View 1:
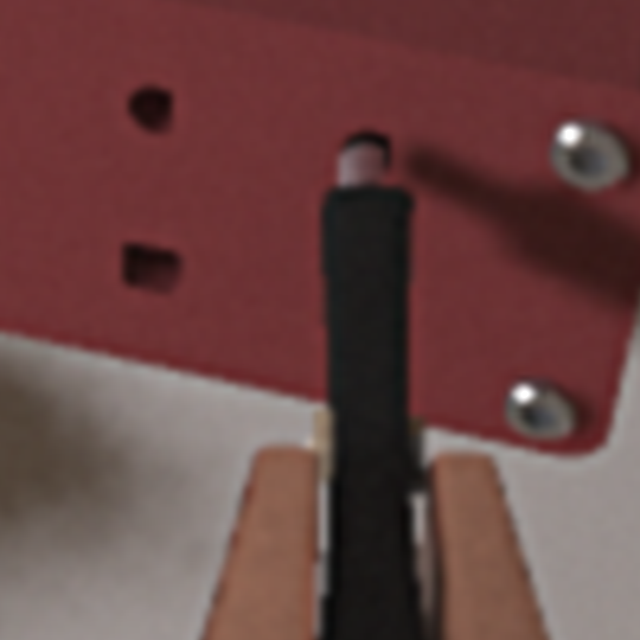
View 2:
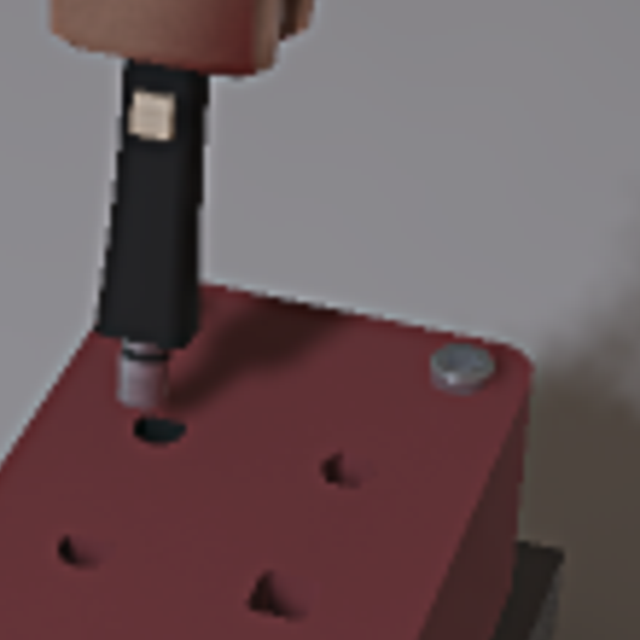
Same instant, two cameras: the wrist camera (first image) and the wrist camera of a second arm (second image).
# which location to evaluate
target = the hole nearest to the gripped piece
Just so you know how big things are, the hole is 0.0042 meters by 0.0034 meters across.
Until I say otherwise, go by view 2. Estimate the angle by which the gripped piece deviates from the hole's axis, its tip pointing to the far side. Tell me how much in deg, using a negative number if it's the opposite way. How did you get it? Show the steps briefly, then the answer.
If it were straight, the gripped piece would be seen about 53° from end-on
It's seen about 64° from end-on
Its tail end leans 64 - 53 = 11° to the far side, so its tip points to the near side
Answer: -11
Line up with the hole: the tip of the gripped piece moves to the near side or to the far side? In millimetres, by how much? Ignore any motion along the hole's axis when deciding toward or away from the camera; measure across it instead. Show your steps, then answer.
View 2: tip at [142, 398], hole at [159, 428]
View 1: tip at [366, 163], hole at [372, 154]
Let g be the gap along the axis, d the offset away from view 2's camera, and s the offset to the right in view 2
s ≈ -1.3 mm
In view 2 it looks 2.4 mm out along the axis: 0.79 g + 0.61 d = 2.4
In view 1 it looks 0.7 mm out along the axis: 0.67 g - 0.36 d + 0.65 s = 0.7
Solving: g = 2.6 mm, d = 0.6 mm
Answer: 0.6 mm to the near side
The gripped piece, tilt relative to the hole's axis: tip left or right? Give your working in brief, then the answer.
Tip at [142, 398]
20 mm back along its center line: [160, 158]
If it were straight, that would be at [136, 180]
The difference has a component of 24.6 px right
At about 13.49 px/mm, that's 24.6 / 13.49 = 1.8 mm
Its tail end leans asin(1.8 / 20) = 5° that way, so its tip points left
Answer: Left
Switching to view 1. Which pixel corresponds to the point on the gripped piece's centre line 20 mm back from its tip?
[368, 391]
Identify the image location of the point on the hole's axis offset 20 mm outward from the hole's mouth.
[308, 362]
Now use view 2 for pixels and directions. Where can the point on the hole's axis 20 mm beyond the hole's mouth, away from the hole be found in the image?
[155, 214]
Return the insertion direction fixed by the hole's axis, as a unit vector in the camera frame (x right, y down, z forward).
[0.00, 0.74, 0.68]
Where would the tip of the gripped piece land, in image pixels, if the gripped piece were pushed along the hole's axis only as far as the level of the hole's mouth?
[142, 424]
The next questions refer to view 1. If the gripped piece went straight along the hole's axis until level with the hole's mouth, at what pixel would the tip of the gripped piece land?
[373, 139]
